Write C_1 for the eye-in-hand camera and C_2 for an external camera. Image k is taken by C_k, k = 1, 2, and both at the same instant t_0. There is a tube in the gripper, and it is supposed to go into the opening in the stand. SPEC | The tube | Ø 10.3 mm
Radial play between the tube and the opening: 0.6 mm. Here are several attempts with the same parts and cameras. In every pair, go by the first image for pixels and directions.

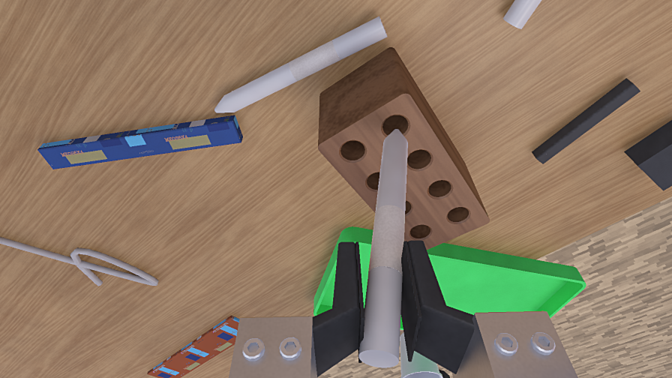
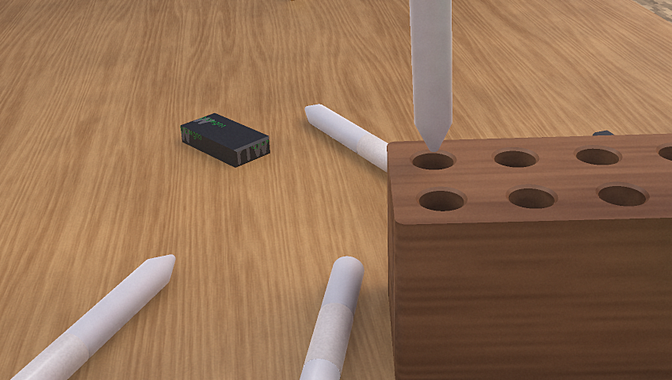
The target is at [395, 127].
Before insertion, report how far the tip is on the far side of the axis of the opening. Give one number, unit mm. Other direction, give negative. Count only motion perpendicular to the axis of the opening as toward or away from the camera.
0.2
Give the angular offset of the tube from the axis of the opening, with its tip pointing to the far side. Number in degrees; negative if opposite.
0
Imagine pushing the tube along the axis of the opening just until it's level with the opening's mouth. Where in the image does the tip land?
[395, 127]
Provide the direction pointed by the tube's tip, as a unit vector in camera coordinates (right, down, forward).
[0.16, -0.69, 0.71]
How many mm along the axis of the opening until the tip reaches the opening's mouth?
3.1 mm

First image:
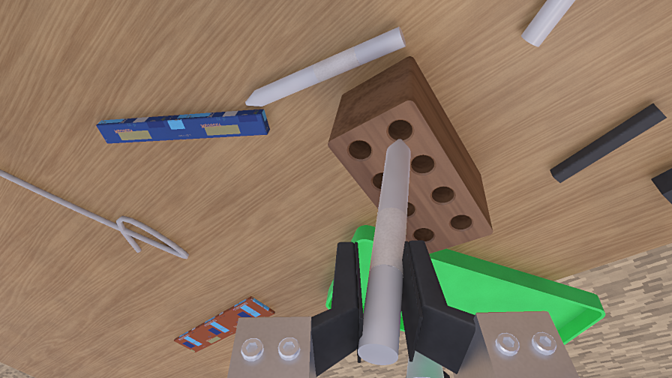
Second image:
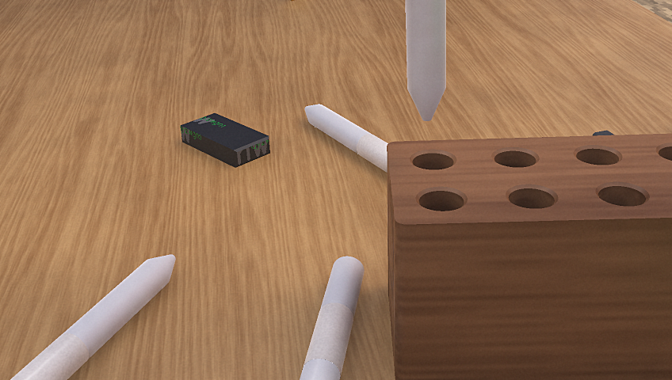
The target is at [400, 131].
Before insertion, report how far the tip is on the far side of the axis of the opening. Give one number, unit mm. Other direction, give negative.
-2.1
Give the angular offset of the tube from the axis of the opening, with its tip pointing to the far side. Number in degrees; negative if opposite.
1
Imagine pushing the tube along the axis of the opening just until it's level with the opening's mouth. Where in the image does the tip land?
[400, 127]
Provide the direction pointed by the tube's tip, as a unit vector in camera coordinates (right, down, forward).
[0.18, -0.63, 0.76]
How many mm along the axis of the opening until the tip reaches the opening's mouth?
11.7 mm

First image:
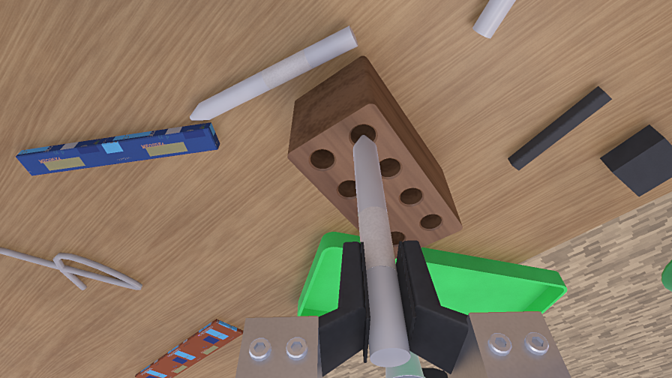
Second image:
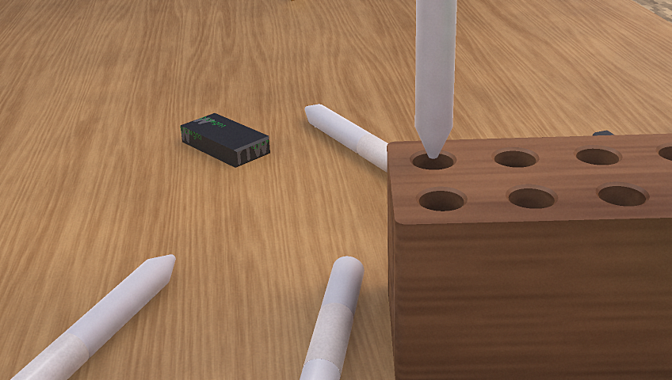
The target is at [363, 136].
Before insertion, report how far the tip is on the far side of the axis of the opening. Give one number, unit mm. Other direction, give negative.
0.0
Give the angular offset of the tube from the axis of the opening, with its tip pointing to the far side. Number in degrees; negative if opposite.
0
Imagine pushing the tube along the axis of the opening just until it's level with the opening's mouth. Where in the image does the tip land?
[363, 136]
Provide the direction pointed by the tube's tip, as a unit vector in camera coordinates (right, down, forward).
[-0.01, -0.65, 0.76]
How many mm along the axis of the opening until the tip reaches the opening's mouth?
0.8 mm

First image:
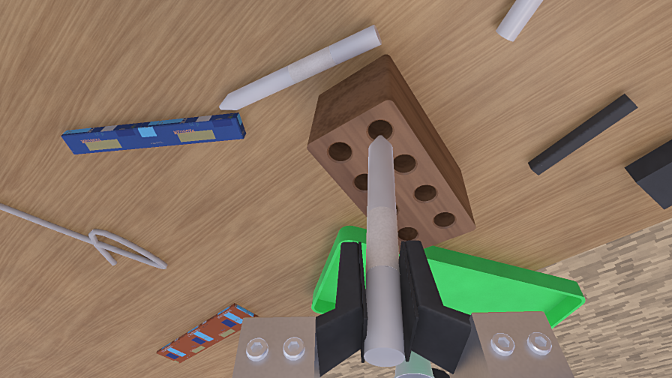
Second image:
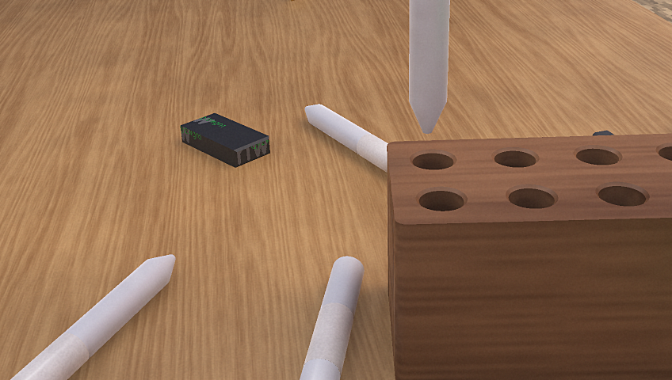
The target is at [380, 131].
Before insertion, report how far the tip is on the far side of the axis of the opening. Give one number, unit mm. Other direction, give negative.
-1.9
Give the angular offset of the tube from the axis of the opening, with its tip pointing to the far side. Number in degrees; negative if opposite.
0
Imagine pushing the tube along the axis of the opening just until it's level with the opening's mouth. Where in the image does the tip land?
[380, 128]
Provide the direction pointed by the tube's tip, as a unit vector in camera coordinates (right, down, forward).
[0.08, -0.65, 0.75]
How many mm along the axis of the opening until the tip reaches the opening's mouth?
8.0 mm

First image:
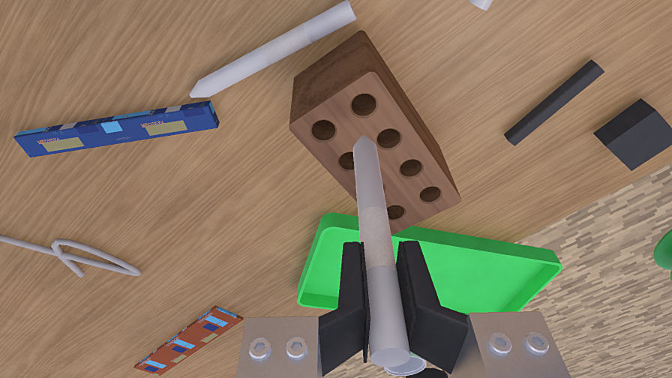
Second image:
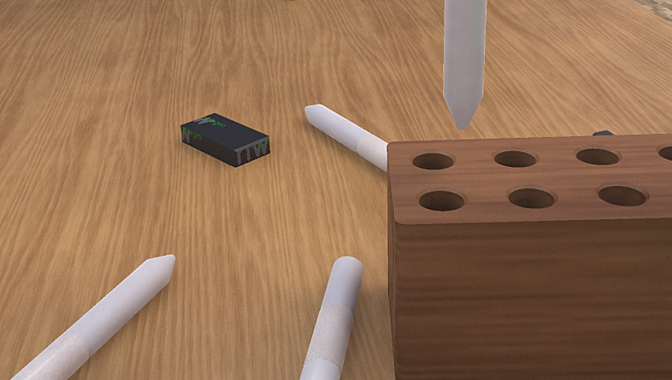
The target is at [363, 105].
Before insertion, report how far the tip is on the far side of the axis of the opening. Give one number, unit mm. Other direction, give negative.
8.7
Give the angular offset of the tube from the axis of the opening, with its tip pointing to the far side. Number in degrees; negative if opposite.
0
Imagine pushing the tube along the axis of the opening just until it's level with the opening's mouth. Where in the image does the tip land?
[361, 123]
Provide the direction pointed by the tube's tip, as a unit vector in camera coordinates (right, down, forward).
[-0.01, -0.65, 0.76]
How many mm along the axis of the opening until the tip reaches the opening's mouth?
12.0 mm

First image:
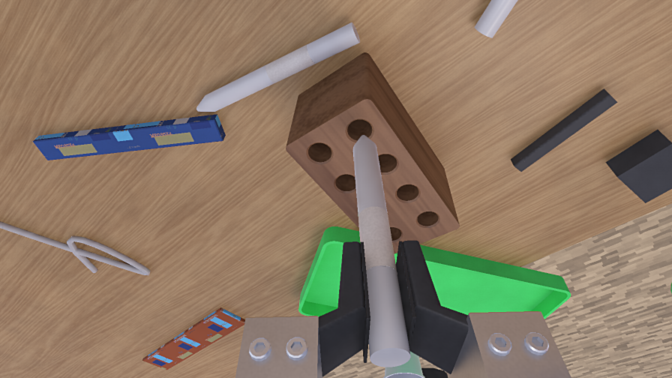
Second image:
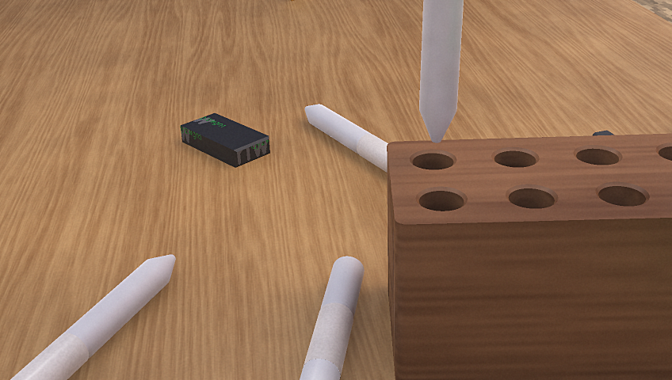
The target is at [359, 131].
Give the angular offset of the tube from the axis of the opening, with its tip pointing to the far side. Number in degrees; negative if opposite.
0
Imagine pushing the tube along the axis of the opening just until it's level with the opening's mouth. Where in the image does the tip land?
[363, 131]
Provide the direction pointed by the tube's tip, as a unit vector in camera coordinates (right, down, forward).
[-0.01, -0.65, 0.76]
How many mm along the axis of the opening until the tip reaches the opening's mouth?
5.0 mm
